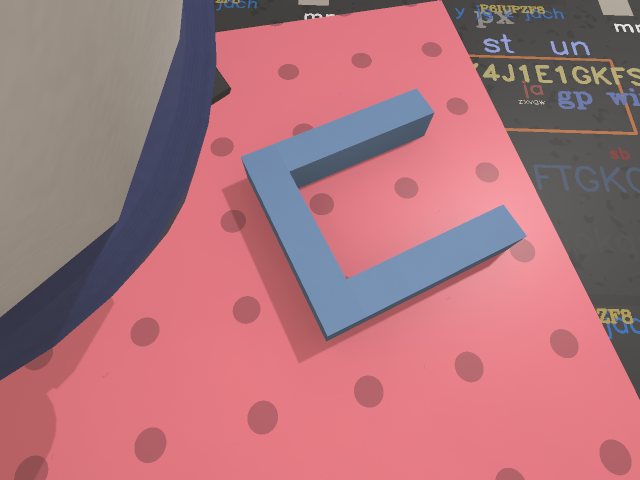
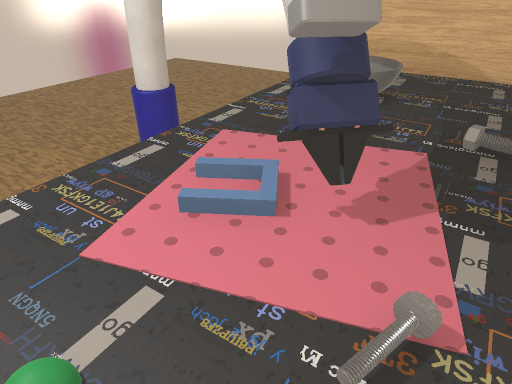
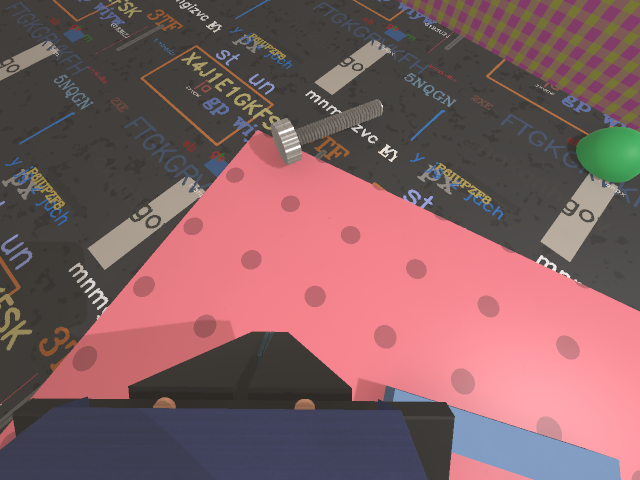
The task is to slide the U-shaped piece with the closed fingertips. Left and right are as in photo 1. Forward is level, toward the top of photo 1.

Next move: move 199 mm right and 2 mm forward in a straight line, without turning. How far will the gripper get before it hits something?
All the way
